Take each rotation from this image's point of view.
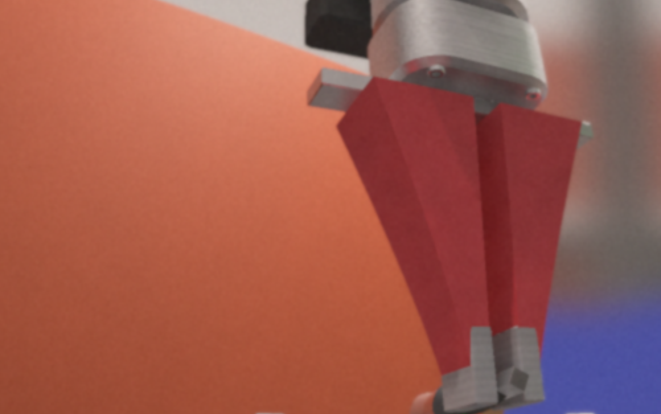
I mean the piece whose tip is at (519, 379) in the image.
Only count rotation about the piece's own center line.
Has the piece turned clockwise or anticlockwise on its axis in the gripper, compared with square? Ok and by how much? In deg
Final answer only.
28° clockwise
